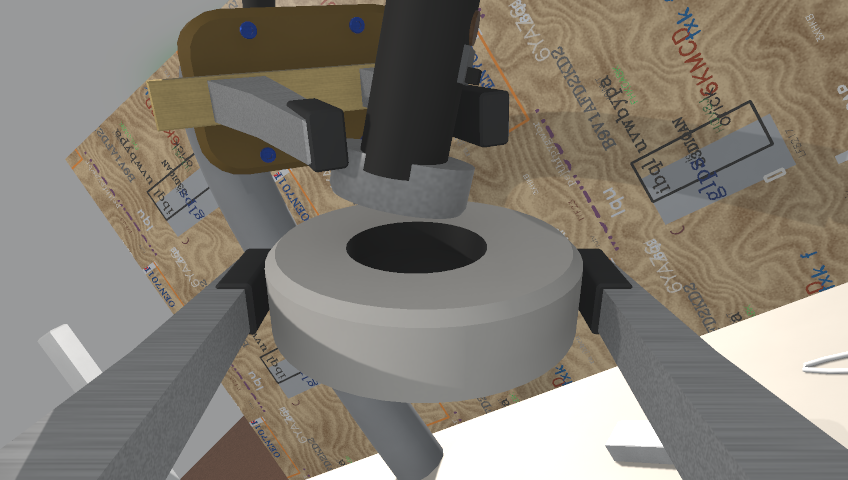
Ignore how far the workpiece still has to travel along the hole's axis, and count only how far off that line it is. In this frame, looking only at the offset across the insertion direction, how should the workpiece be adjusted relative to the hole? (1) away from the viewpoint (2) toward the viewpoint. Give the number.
2
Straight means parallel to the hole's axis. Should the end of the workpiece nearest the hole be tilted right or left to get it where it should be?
right
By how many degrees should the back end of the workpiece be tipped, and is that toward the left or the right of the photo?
12°, toward the left.
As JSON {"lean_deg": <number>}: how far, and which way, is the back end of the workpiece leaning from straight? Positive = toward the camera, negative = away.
{"lean_deg": -5}
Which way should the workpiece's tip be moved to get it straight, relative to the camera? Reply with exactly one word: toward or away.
away
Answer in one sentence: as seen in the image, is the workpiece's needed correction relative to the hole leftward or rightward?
Its needed correction is rightward.
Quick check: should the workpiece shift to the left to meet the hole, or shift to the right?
It should shift to the right.
